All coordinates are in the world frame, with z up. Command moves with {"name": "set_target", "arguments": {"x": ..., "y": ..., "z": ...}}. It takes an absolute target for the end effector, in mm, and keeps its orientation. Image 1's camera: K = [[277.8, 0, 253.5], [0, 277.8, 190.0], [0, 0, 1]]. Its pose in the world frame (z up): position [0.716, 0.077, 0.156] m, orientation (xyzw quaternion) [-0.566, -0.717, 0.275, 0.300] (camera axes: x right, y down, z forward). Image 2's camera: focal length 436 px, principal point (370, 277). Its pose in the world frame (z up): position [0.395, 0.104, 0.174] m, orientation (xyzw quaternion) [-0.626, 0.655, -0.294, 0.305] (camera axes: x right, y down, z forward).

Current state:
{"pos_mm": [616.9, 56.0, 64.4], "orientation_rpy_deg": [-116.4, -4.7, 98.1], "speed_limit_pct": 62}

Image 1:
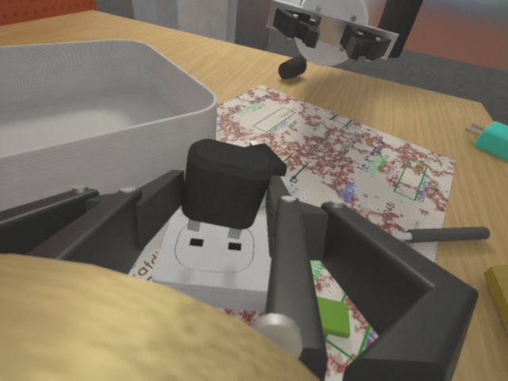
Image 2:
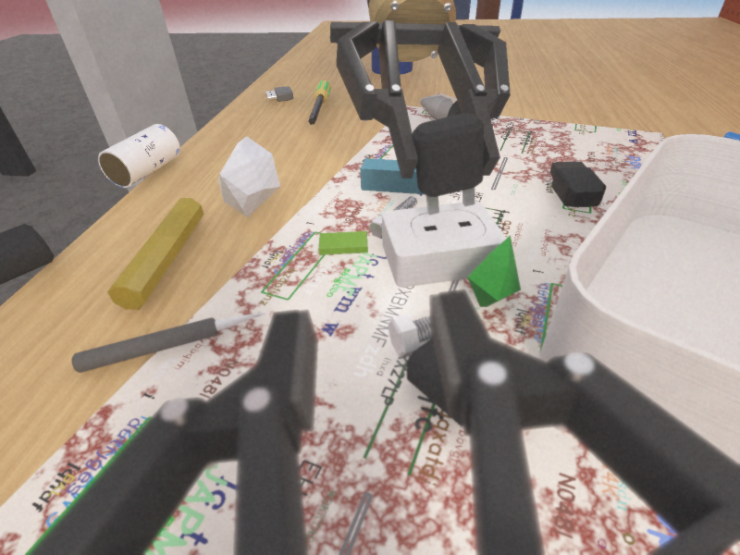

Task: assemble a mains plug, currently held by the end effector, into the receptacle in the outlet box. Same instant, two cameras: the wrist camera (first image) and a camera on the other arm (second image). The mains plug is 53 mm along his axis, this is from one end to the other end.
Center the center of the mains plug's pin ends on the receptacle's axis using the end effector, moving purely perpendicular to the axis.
{"name": "set_target", "arguments": {"x": 615.9, "y": 57.3, "z": 64.4}}
